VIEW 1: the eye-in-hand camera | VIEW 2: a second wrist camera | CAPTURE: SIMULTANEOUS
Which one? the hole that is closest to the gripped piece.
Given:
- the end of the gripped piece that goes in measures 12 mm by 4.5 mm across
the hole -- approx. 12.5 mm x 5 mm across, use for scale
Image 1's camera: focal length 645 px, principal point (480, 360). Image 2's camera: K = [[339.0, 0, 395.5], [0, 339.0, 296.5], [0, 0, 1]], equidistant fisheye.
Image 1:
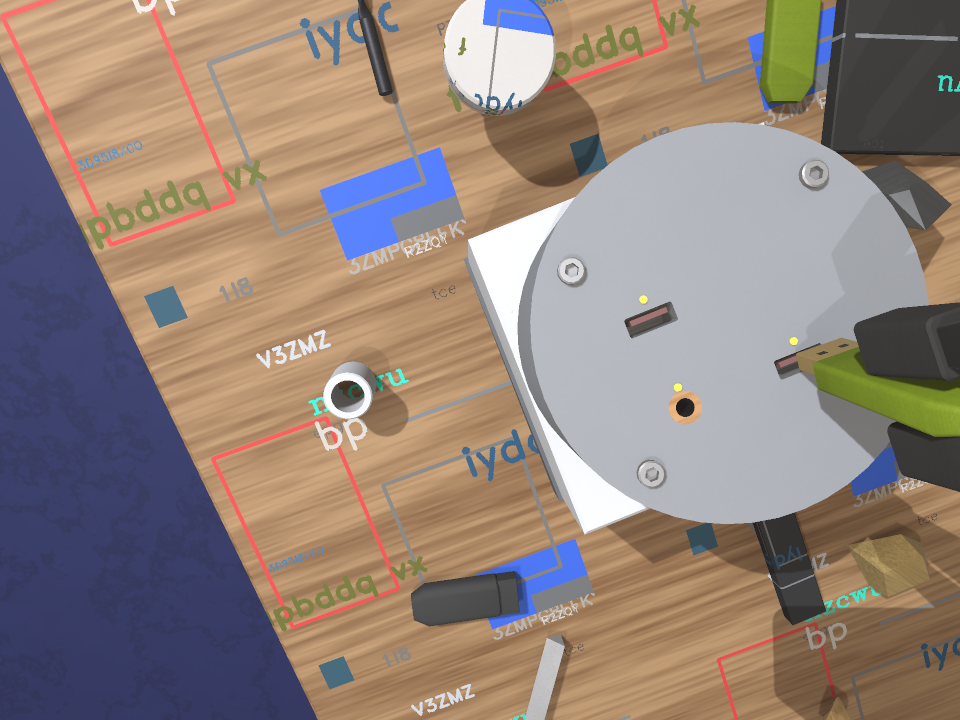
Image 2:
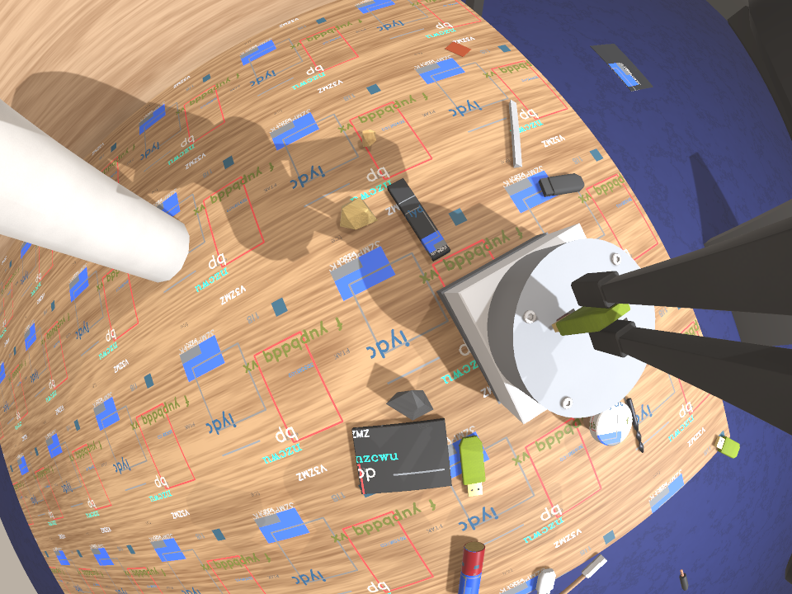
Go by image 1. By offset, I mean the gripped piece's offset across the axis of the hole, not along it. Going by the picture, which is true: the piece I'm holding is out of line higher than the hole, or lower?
higher
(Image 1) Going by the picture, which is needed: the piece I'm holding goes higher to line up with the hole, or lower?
lower
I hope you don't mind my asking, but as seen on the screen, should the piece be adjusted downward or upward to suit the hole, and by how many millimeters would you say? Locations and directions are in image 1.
Downward, 2.0 mm
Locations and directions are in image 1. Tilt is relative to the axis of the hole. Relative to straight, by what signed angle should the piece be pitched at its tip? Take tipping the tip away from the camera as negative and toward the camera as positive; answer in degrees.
-4°
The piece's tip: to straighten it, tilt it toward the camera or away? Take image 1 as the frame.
Away, by 4°.
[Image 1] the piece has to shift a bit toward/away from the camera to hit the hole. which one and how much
toward, 3.9 mm
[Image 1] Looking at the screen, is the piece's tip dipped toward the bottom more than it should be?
No
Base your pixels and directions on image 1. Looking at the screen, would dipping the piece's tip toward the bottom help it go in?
Yes
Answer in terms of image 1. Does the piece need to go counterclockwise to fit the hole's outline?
Yes
